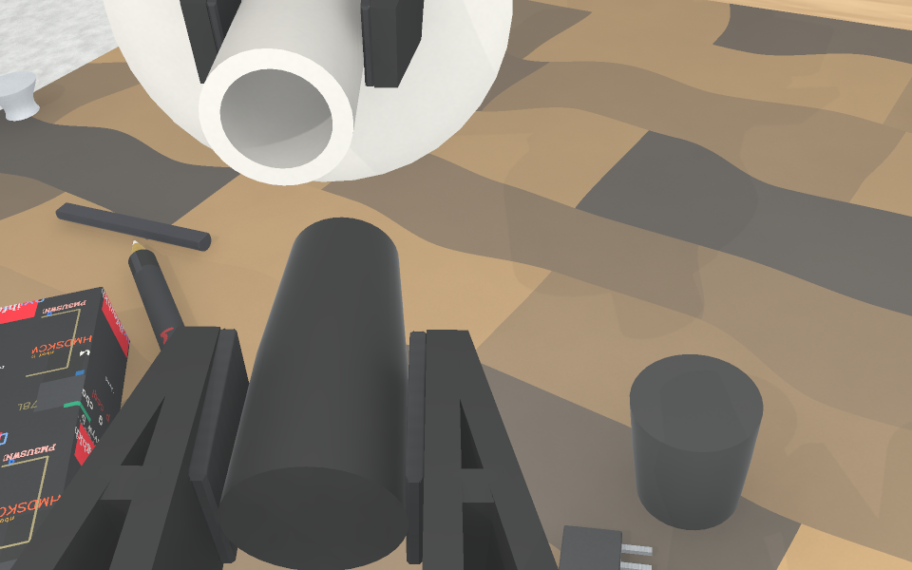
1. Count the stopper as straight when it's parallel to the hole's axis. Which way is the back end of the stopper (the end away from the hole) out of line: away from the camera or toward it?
Away from the camera

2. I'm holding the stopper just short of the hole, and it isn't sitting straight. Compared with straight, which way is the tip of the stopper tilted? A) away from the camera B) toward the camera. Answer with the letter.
B

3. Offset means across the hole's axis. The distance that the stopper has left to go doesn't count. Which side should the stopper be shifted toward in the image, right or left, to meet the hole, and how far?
Left, 11 mm

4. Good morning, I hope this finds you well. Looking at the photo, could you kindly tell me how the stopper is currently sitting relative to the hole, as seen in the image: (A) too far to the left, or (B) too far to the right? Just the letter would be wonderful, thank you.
B

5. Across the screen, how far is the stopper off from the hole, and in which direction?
11 mm to the right
